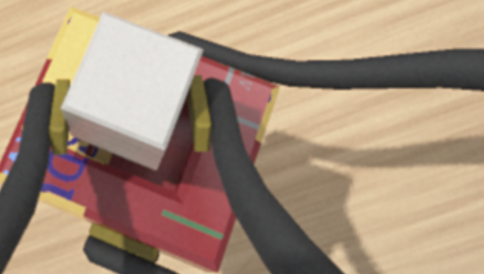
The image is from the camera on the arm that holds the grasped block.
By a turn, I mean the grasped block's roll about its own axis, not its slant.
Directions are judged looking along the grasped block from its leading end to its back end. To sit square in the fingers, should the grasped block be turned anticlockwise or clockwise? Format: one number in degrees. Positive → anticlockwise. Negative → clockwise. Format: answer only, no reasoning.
-23
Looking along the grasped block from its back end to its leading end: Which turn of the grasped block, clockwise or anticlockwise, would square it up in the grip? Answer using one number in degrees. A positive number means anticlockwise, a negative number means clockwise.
23
